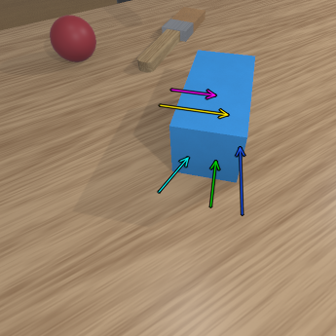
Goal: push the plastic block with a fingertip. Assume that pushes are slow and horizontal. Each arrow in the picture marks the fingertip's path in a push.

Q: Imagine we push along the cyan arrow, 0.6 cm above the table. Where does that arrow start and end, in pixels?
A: From (159, 191) to (187, 157)

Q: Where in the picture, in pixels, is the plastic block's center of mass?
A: (215, 111)

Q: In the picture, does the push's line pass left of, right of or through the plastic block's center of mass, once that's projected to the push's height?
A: Through it

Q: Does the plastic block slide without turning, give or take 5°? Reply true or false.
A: true
